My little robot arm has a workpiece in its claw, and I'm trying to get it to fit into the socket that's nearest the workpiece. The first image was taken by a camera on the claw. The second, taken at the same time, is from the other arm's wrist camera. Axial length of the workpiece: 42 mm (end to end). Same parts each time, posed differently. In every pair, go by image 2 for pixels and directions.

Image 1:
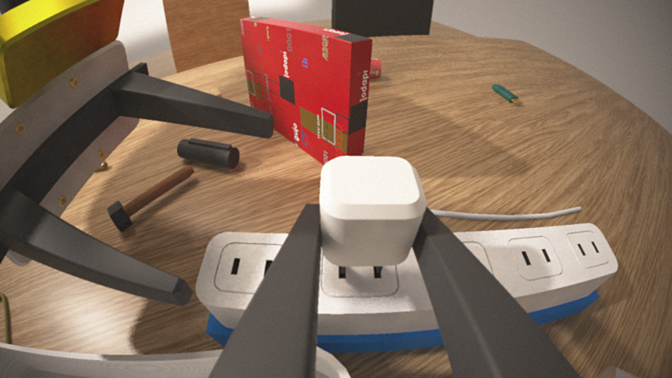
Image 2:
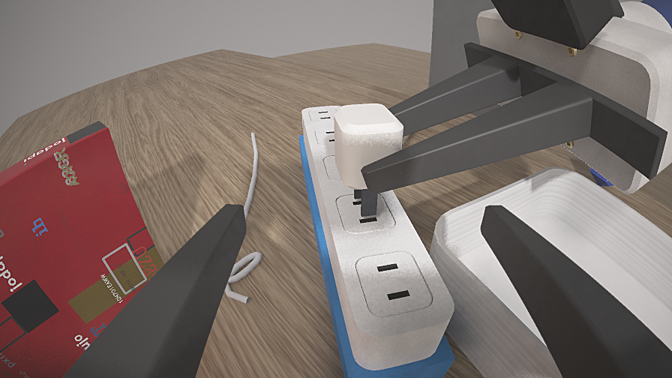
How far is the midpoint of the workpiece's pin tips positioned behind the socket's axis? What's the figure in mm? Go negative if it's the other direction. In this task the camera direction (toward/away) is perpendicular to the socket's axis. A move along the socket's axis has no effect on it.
0.0
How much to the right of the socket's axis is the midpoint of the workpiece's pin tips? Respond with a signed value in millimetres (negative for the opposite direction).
0.0
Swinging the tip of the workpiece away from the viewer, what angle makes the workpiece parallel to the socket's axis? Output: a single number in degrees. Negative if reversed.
0
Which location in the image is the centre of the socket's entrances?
(364, 211)

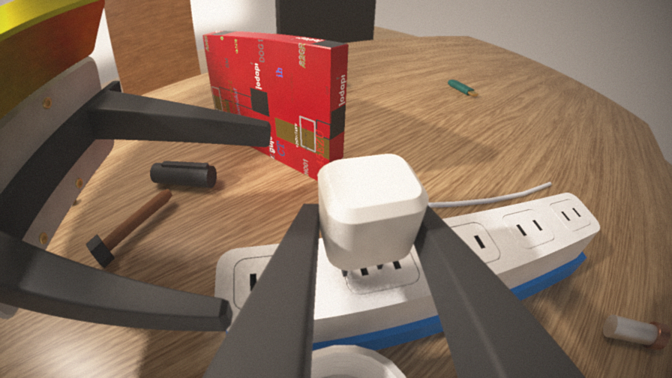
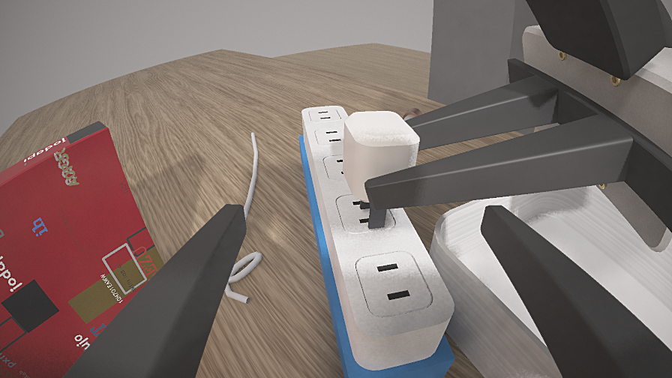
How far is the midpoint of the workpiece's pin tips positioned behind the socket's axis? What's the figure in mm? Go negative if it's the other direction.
-7.3
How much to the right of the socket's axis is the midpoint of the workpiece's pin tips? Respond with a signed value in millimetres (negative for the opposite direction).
+3.0
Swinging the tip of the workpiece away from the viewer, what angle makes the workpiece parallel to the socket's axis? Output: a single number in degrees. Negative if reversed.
0
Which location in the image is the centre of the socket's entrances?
(364, 211)

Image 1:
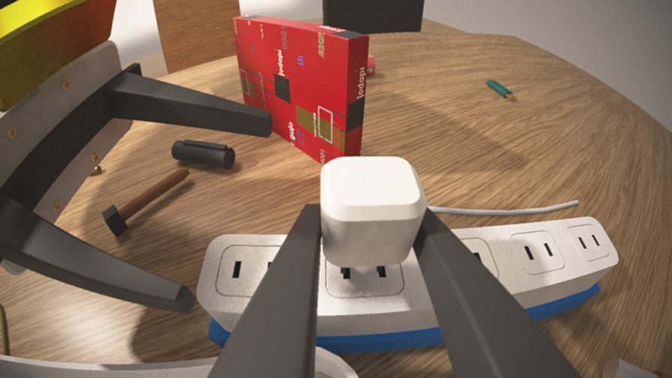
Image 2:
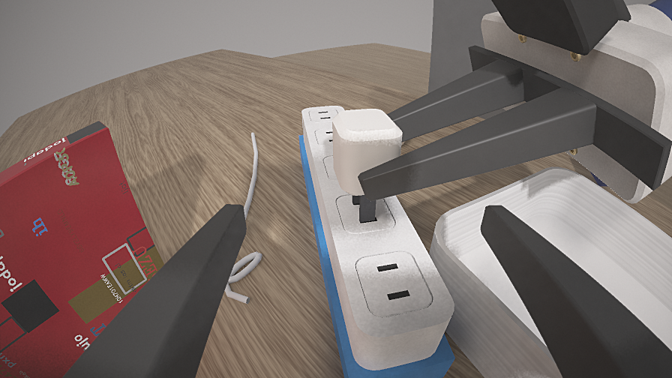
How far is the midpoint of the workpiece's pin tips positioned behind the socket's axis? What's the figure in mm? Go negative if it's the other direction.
-1.6
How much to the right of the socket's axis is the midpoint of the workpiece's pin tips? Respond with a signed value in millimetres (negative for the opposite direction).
-0.6
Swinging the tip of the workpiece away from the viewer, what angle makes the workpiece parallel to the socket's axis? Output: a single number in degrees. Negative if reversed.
0
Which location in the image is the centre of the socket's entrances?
(364, 211)

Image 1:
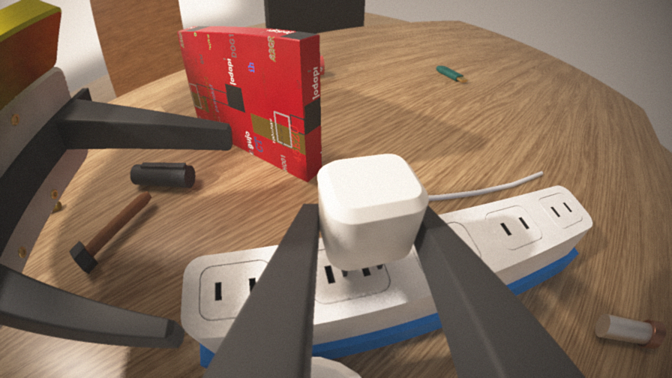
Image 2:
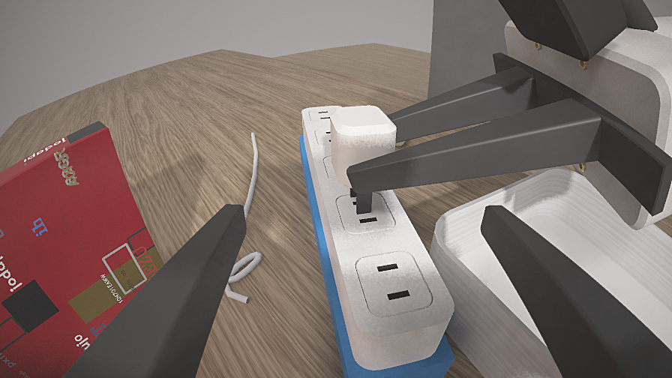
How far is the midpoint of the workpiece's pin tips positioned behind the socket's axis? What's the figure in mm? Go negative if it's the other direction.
+4.5
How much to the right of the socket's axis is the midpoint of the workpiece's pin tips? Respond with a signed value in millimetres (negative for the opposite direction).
-2.0
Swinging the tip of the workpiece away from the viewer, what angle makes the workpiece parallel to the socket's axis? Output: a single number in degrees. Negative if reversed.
0
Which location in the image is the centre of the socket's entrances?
(364, 211)

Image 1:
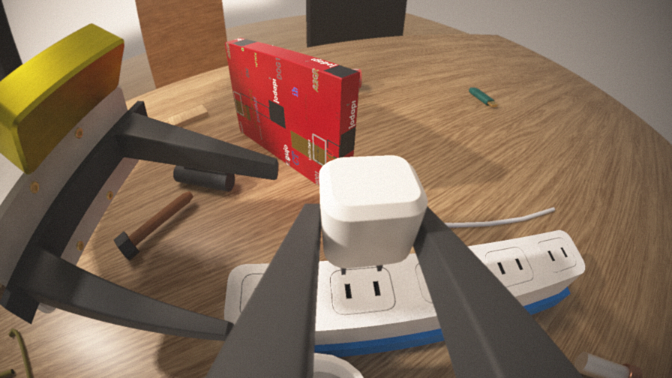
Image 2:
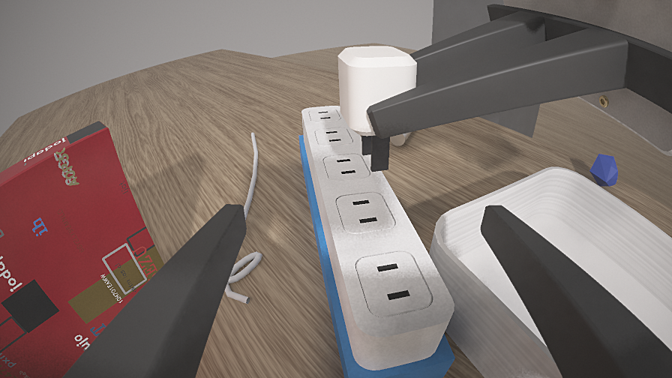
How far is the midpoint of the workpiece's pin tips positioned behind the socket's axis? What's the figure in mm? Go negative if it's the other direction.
-3.1
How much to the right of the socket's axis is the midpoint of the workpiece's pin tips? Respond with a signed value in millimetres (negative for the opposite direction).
+3.2
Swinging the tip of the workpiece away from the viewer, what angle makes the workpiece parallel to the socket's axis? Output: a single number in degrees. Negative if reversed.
-1
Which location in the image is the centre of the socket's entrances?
(364, 211)

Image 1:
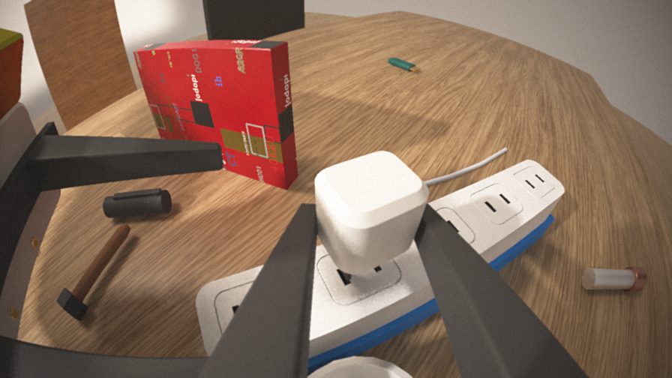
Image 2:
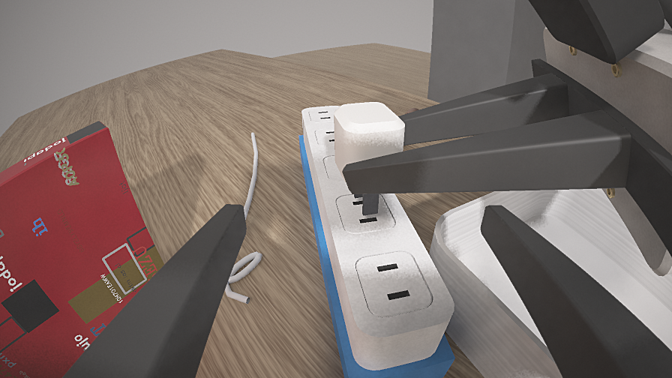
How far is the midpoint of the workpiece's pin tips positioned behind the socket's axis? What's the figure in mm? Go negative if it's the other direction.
0.0
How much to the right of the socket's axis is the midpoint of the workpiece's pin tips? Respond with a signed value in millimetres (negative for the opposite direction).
+0.3
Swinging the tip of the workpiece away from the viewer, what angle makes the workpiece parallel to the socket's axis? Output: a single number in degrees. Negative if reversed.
0
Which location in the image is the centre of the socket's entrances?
(364, 211)
